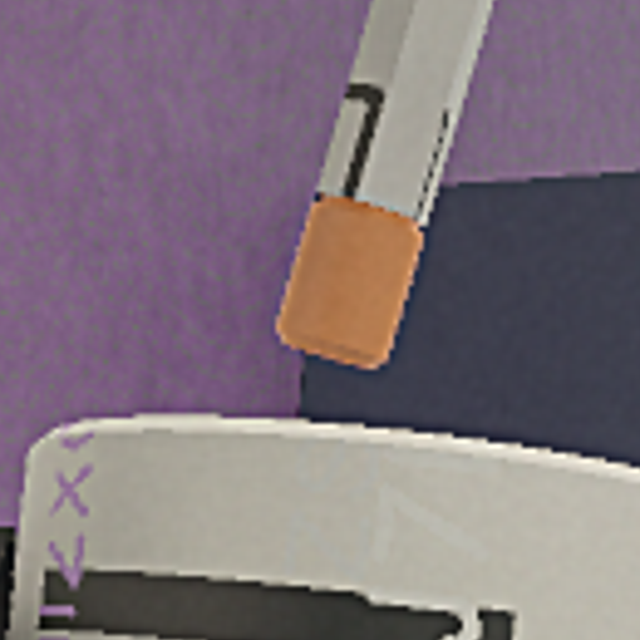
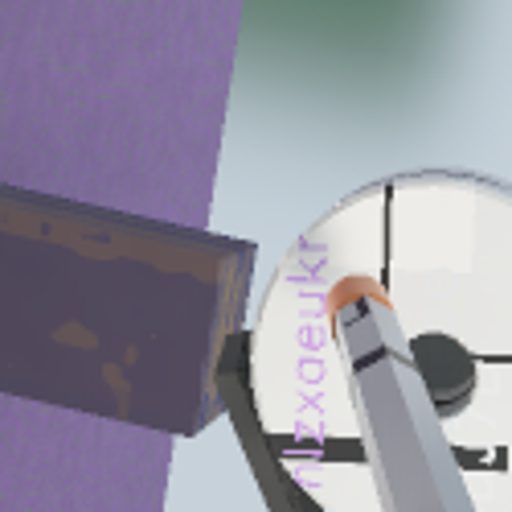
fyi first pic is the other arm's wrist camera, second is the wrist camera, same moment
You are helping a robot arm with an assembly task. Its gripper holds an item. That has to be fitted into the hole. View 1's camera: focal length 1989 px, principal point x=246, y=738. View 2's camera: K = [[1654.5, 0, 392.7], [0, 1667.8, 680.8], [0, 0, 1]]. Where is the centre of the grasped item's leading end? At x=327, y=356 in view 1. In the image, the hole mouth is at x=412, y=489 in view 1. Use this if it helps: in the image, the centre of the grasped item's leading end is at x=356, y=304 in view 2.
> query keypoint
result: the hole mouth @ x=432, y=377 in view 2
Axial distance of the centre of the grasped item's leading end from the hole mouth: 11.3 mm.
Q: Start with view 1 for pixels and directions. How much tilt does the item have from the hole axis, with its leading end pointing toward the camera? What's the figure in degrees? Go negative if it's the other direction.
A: -9
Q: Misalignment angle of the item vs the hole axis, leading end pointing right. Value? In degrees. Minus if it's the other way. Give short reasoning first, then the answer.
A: Leading end at x=327, y=356
20 mm back along its center line: x=403, y=101
If it were straight, that would be at x=359, y=102
The difference has a component of 44.0 px right
At about 12.93 px/mm, that's 44.0 / 12.93 = 3.4 mm
Its rear end leans asin(3.4 / 20) = 10° that way, so its leading end points left
Answer: -10
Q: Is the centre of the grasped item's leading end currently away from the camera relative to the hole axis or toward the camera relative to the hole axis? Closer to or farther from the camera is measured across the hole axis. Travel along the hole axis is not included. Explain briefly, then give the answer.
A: Leading end at x=327, y=356, hole at x=412, y=489
Gap along the axis ≈ 11.3 mm
Pushed straight in, it lands at x=309, y=500
Its miss has a component of 23.5 px away from the camera
Scale that way ≈ 1.7 px/mm
Offset = 23.5 / 1.7 = 13.8 mm
Answer: Away
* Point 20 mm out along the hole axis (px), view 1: x=447, y=209
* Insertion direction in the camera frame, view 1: [-0.13, 0.99, 0.00]
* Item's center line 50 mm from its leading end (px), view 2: x=398, y=424
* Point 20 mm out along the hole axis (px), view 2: x=423, y=405
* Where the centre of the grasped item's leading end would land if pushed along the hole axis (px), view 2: x=365, y=292
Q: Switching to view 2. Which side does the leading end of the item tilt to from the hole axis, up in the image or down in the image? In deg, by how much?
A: Up, 7 degrees
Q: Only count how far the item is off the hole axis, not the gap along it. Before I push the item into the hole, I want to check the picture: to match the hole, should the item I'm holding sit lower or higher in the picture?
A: lower
